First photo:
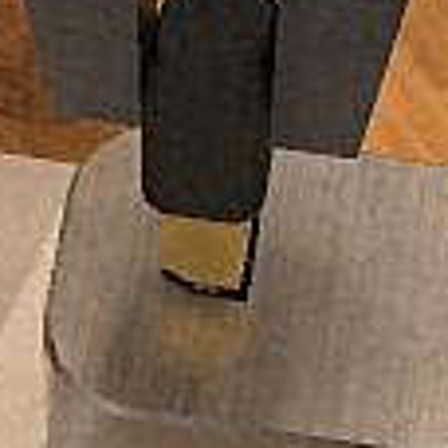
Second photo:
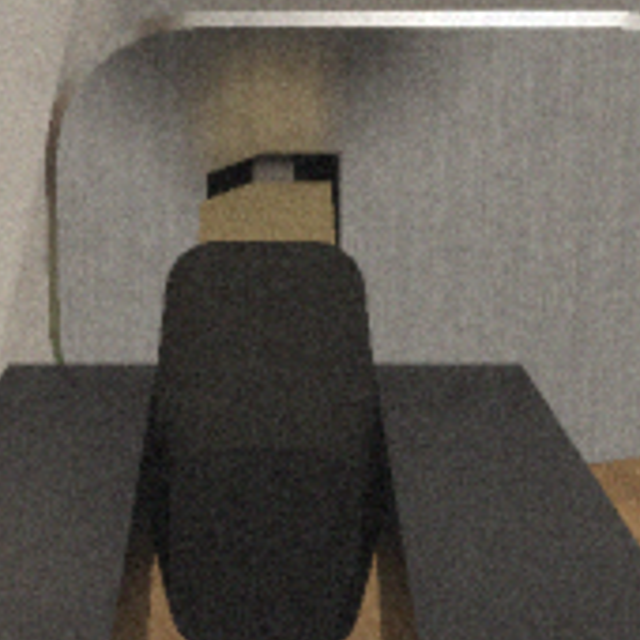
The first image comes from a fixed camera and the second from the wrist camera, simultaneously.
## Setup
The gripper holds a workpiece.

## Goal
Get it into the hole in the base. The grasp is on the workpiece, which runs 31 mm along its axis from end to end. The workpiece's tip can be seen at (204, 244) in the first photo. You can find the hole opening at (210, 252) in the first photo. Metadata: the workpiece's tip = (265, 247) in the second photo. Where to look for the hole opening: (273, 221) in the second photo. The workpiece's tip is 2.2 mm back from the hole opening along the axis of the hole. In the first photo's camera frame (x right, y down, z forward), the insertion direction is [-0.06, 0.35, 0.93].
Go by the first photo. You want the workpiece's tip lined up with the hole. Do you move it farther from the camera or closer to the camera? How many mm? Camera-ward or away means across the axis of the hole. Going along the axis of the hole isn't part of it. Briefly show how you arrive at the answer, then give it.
The first photo: tip at (204, 244), hole at (210, 252)
The second photo: tip at (265, 247), hole at (273, 221)
Let g be the gap along the axis, d the offset away from the first photo's camera, and s the offset to the right in the first photo
s ≈ -0.5 mm
In the first photo it looks 0.6 mm out along the axis: 0.5 g + 0.87 d = 0.6
In the second photo it looks 1.4 mm out along the axis: 0.45 g - 0.89 d - 0.06 s = 1.4
Solving: g = 2.1 mm, d = -0.5 mm
=> 0.5 mm farther

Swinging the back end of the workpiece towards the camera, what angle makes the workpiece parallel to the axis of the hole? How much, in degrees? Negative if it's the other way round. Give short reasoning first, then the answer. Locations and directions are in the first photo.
If it were straight, the workpiece would be seen about 30° from end-on
It's seen about 33° from end-on
Its back end leans 33 - 30 = 3° farther from the camera, so its tip points closer to the camera
=> +3

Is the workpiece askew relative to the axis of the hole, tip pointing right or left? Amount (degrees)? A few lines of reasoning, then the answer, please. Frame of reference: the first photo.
Tip at (204, 244)
30 mm back along its center line: (216, 23)
If it were straight, that would be at (217, 42)
The difference has a component of 1.9 px left
At about 13.24 px/mm, that's 1.9 / 13.24 = 0.1 mm
Its back end leans asin(0.1 / 30) = 0° that way
=> 0°

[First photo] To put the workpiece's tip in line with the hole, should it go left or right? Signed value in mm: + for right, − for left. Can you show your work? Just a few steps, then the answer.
Tip at (204, 244), hole at (210, 252)
Gap along the axis ≈ 2.2 mm
Pushed straight in, it lands at (203, 257)
Its miss has a component of 6.4 px left
Scale that way ≈ 11.66 px/mm
Offset = 6.4 / 11.66 = 0.5 mm
=> +0.5

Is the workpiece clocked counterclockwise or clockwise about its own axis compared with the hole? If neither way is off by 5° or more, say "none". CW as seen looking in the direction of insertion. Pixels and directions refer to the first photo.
none
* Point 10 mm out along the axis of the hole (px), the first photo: (214, 191)
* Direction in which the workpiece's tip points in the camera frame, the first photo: [-0.06, 0.41, 0.91]
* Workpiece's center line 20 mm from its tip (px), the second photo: (265, 423)
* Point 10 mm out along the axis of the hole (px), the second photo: (276, 307)
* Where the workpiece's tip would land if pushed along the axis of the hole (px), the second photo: (265, 229)

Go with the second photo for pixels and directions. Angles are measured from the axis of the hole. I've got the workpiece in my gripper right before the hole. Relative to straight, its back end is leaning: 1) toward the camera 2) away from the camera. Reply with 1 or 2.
1

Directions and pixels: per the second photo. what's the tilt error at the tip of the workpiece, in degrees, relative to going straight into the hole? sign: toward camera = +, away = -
-3°

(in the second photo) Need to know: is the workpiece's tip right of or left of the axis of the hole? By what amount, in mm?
0.5 mm left
